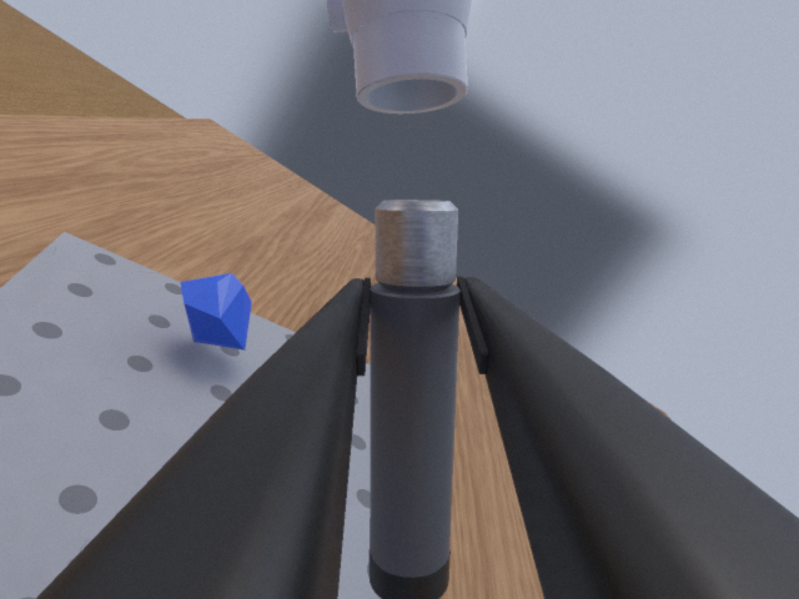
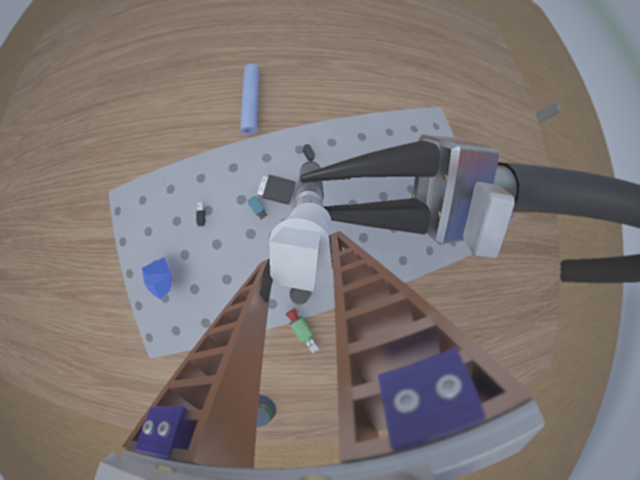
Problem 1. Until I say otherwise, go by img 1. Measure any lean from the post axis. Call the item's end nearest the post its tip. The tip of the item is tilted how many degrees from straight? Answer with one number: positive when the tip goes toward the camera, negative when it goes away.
+10°
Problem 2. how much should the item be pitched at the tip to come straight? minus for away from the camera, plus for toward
-10°
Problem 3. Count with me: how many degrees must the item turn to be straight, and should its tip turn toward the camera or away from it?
10 degrees, away from the camera.
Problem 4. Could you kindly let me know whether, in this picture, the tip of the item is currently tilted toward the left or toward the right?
The tip is tilted toward the right.
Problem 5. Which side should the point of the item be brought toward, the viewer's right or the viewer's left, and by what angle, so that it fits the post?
The viewer's left, 5°
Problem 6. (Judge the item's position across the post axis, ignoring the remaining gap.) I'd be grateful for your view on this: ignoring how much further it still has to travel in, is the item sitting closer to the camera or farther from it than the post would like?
closer
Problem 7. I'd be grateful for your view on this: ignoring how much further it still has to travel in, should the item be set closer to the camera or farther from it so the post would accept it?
farther
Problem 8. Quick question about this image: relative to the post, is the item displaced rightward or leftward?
It's displaced leftward.
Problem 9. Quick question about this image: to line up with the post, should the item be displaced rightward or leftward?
It should be displaced rightward.
